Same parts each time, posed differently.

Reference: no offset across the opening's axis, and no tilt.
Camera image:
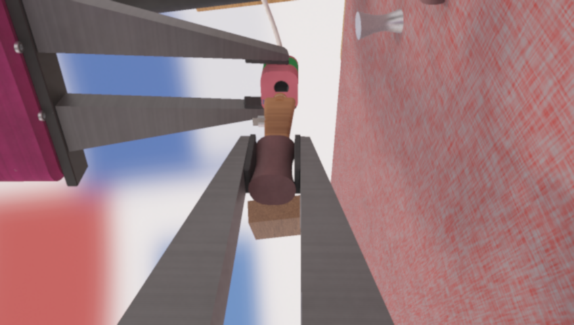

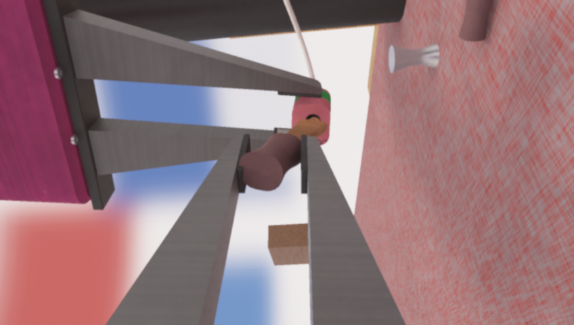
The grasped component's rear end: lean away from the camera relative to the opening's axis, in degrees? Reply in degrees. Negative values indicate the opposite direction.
-11

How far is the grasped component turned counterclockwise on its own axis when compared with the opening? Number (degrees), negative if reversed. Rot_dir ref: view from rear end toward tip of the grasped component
0

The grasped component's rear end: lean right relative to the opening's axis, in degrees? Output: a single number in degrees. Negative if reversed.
-14

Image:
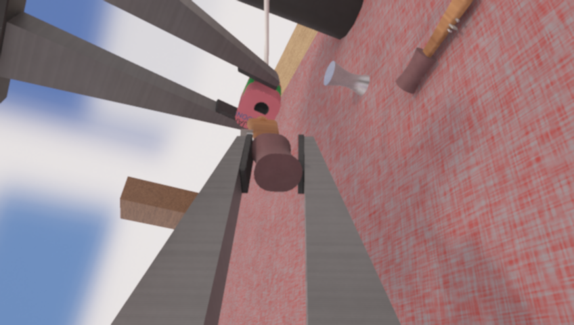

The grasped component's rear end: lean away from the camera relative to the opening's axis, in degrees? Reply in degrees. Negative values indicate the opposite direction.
-15

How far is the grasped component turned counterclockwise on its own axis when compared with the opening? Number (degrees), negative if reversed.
18

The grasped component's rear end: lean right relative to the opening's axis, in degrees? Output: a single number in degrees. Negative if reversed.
6

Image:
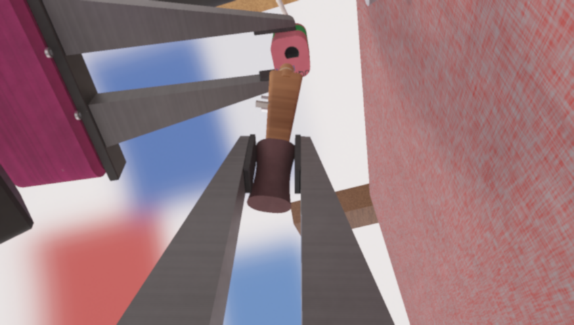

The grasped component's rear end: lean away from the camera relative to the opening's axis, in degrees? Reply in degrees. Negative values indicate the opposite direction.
22

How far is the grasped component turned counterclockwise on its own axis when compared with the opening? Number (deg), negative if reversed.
-17

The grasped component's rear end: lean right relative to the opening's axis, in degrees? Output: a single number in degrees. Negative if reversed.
-3

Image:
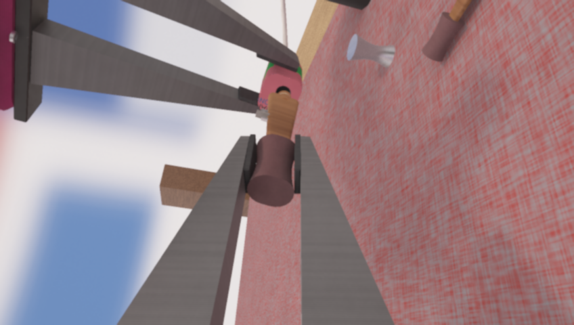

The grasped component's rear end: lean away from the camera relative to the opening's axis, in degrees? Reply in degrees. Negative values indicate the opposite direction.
0

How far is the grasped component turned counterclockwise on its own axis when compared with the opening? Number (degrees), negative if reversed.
1

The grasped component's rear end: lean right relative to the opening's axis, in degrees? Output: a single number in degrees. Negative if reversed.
-1

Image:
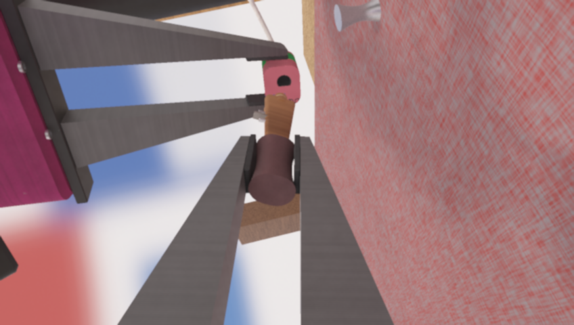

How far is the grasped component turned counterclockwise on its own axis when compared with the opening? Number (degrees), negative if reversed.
-22

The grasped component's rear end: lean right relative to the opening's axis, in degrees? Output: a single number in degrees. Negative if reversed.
-7

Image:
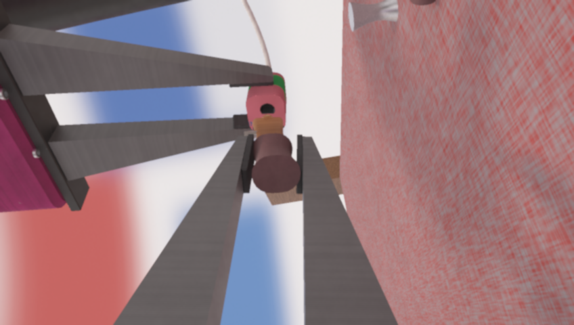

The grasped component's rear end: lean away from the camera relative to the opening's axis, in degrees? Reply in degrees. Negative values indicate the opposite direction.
-21

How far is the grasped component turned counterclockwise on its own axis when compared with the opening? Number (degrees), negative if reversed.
-4

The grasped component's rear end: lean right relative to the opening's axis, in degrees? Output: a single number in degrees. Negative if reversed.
4

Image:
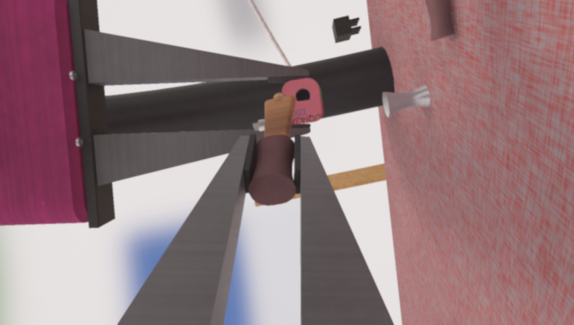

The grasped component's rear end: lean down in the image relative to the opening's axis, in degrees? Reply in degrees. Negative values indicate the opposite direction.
29

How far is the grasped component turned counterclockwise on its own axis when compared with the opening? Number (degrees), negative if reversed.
4

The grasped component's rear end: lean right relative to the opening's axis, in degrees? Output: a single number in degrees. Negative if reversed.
6
